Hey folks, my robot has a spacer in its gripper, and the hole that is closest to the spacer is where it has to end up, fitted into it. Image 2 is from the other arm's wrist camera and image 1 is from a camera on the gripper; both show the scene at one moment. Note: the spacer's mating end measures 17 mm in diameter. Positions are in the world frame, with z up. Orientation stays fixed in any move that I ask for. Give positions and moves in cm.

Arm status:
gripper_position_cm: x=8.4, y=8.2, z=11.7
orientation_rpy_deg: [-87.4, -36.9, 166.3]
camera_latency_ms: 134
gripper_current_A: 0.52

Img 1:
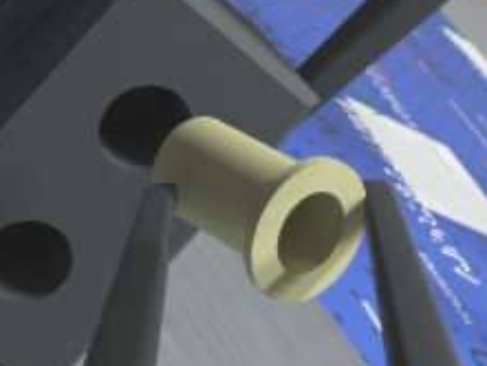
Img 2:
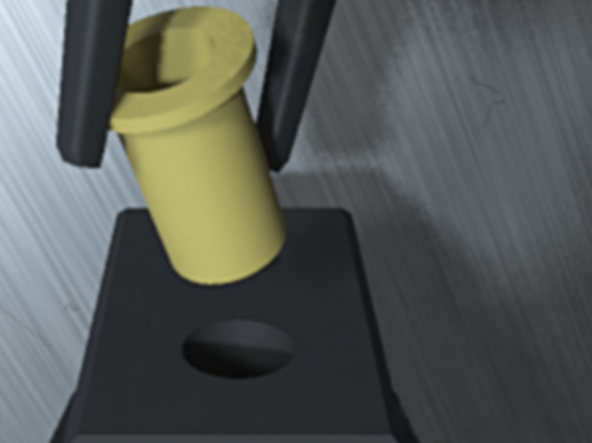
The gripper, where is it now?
x=8.4, y=8.2, z=11.7
